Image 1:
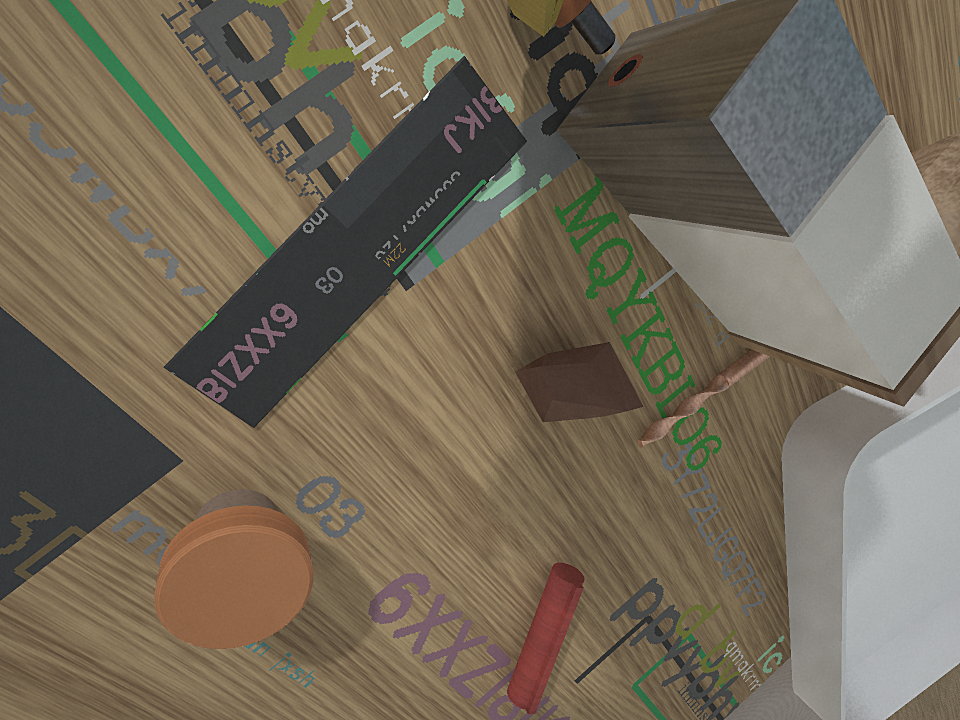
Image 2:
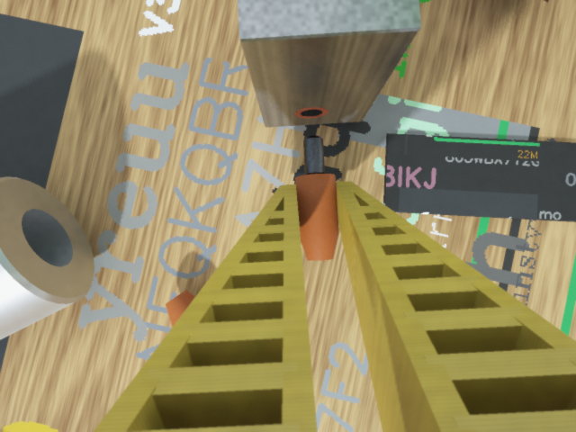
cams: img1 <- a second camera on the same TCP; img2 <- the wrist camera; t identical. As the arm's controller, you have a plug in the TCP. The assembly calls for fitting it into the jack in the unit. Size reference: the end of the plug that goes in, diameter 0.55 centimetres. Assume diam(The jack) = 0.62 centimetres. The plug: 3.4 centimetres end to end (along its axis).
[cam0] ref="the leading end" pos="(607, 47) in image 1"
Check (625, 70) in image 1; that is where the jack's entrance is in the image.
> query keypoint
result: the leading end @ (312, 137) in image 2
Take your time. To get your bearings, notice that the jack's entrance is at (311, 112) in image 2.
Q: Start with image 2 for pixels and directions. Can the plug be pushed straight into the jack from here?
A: Yes. It's lined up and straight, so slide it straight in.
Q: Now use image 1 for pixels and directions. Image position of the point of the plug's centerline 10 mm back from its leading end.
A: (580, 10)
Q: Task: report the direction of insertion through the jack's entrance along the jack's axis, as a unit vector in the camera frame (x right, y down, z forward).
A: [0.70, 0.52, 0.49]
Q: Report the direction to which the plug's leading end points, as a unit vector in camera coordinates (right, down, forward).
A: [0.70, 0.52, 0.49]
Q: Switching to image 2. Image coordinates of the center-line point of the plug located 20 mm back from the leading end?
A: (317, 209)
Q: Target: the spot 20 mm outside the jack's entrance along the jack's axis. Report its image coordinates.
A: (315, 184)
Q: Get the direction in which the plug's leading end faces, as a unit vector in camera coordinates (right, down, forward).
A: [-0.06, -1.00, 0.04]
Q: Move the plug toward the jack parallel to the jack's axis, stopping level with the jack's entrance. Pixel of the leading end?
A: (311, 113)
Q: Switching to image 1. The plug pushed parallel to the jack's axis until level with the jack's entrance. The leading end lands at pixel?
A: (624, 70)
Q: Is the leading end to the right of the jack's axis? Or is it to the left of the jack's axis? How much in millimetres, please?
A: 0.1 mm left
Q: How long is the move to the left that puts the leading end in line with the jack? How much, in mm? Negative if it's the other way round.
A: -0.1
